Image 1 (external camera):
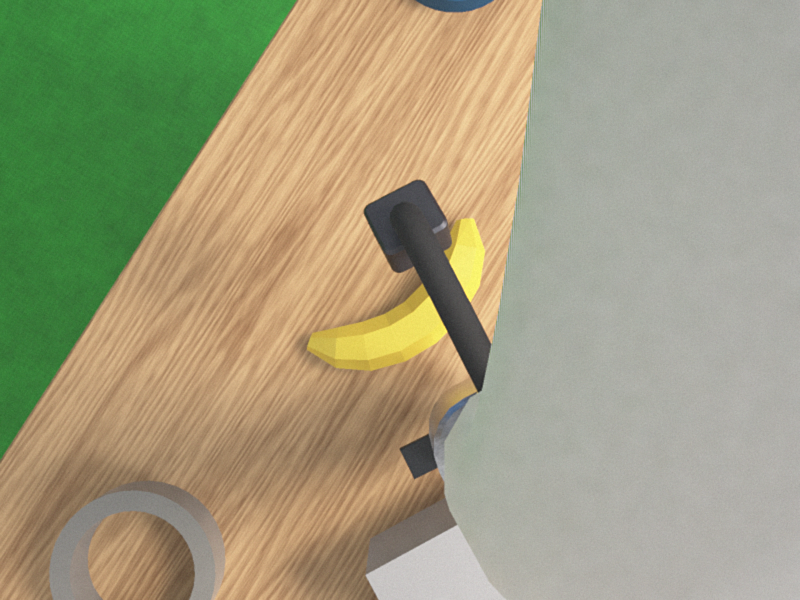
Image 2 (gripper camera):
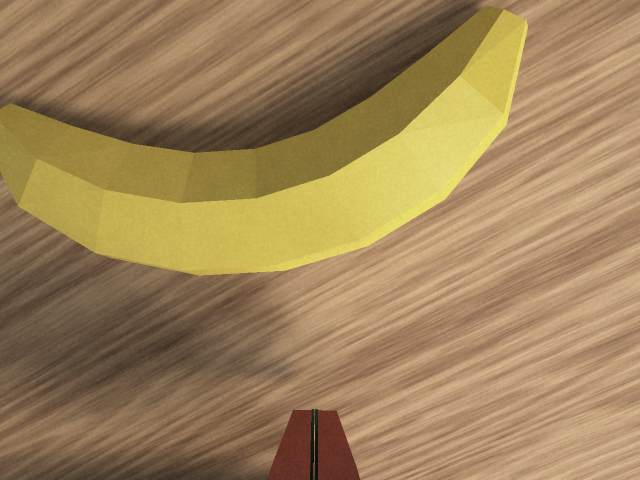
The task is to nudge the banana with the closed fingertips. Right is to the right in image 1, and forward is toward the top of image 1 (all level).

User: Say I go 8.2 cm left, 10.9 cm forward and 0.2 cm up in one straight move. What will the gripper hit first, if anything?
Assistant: The banana
